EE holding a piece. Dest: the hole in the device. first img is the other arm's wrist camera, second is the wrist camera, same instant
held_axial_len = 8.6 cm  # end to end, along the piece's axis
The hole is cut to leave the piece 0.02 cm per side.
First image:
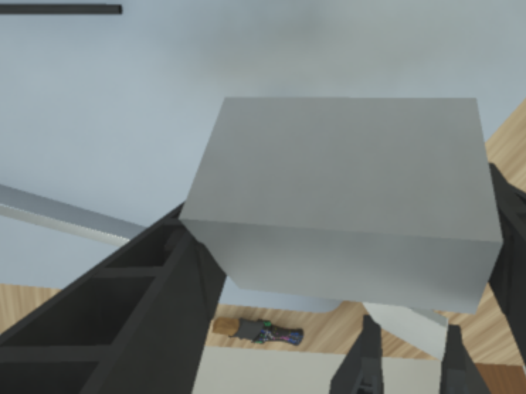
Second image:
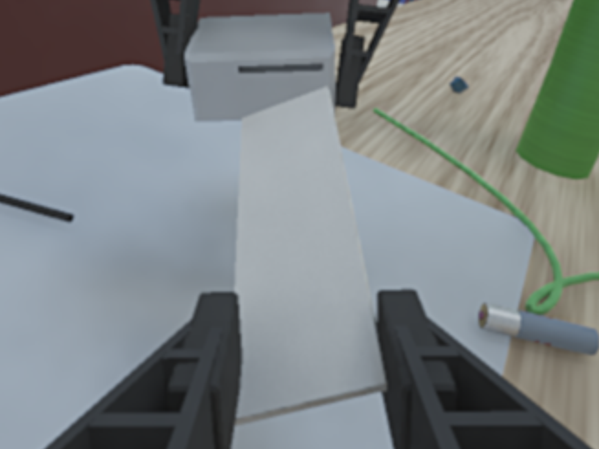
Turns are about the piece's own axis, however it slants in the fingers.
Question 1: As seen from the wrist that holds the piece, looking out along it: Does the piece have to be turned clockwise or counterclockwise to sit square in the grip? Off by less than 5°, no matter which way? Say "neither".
clockwise

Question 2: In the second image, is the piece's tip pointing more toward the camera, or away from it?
away

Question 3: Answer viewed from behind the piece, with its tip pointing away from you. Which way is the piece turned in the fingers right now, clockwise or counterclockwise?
counterclockwise

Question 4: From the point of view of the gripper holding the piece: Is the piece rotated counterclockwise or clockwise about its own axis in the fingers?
counterclockwise
